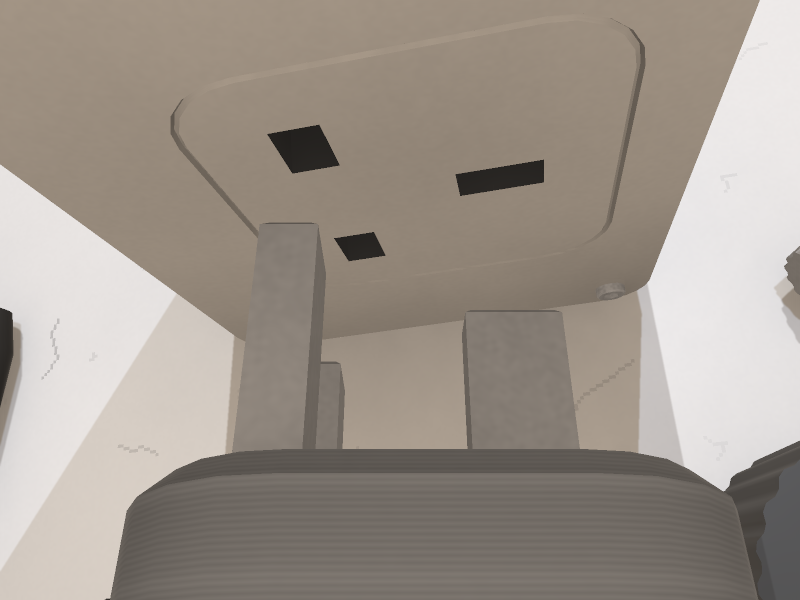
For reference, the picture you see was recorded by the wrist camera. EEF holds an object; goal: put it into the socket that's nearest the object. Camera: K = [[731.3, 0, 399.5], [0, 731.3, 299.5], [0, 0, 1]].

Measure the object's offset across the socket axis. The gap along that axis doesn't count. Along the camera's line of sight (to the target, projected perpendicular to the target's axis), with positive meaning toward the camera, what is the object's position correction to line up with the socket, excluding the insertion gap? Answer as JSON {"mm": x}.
{"mm": -7.1}
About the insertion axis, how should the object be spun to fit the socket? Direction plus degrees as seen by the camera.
CCW 11°
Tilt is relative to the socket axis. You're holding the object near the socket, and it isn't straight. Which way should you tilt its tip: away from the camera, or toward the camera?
toward
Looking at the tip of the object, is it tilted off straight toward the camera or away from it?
Away
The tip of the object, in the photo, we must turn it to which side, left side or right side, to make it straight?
left
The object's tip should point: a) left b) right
a
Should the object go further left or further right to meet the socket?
right
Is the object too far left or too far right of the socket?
left
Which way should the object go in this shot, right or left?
It should go right.
